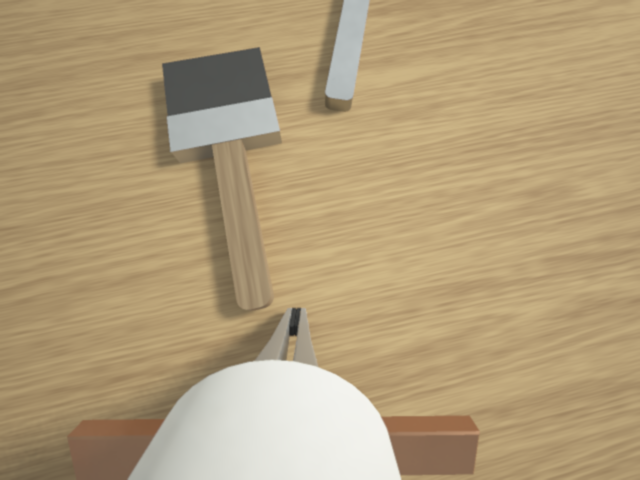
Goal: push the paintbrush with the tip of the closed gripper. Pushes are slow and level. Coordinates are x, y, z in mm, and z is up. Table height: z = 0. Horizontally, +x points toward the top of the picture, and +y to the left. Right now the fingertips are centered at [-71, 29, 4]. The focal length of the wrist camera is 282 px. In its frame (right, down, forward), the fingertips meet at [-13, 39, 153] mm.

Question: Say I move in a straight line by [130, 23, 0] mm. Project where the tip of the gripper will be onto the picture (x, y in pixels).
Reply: [266, 112]

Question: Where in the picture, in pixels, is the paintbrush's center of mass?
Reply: [227, 138]

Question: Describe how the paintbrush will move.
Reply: It slides, and turns counterclockwise by about 15° (seen from above).

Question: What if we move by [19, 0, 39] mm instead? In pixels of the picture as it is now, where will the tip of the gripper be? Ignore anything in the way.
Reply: [292, 263]

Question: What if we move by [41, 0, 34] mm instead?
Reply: [294, 218]

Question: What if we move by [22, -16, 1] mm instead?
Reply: [325, 271]
